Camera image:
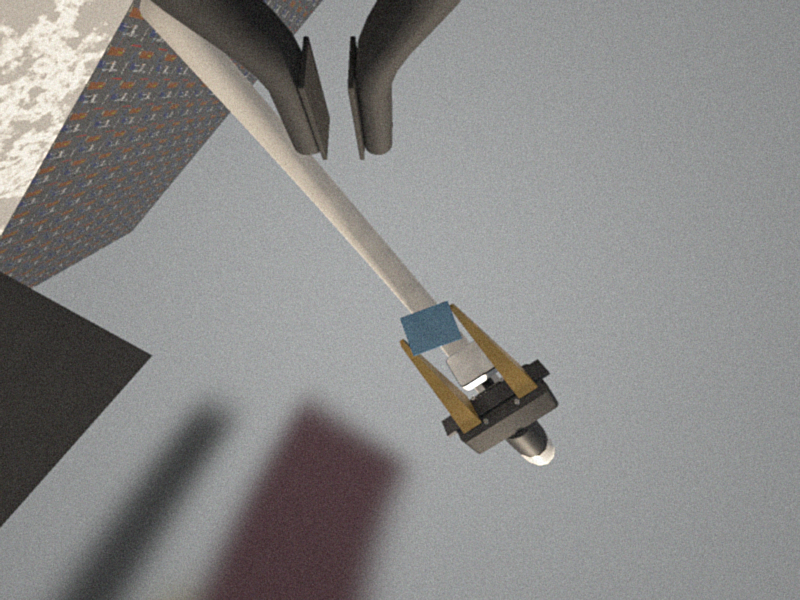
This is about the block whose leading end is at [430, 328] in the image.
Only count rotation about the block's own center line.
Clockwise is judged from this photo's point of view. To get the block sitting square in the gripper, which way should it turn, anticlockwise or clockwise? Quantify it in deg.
anticlockwise, 15°
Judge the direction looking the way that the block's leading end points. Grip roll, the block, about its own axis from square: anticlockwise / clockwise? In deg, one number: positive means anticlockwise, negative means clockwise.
15
